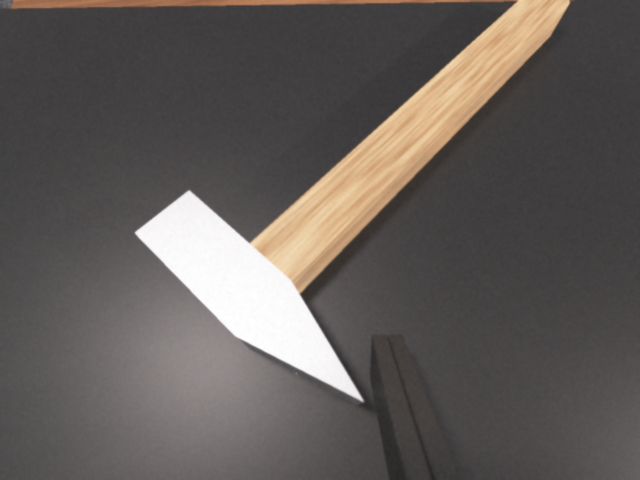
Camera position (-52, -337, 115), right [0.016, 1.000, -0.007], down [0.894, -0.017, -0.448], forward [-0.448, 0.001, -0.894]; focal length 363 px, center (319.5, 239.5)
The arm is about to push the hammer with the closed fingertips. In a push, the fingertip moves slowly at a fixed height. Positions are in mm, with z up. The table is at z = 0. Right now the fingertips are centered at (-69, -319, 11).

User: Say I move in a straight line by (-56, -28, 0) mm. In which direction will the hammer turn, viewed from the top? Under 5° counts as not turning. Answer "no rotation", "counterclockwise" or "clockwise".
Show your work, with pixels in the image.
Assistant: The push goes from (385, 355) to (287, 188).
In the image, it goes mostly up.
The center of mass is at (272, 259).
The push's line passes right of the center of mass.
Pushing up, right of the center of mass, turns it counterclockwise.
Answer: counterclockwise

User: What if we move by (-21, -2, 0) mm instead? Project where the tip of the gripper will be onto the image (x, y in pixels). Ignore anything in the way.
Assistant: (372, 284)
